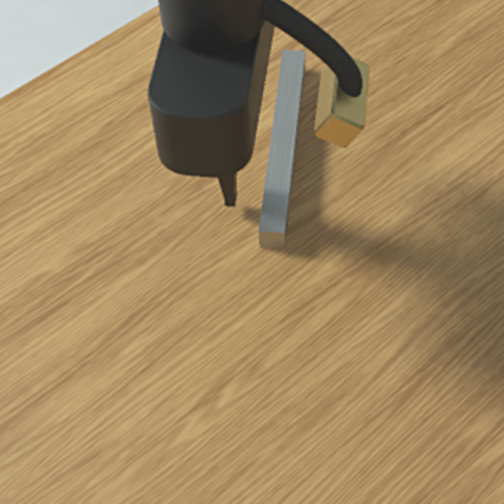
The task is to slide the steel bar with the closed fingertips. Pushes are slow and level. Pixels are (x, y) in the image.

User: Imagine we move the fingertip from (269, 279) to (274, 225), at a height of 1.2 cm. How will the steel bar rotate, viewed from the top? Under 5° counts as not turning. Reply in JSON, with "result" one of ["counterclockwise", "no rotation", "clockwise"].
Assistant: {"result": "no rotation"}
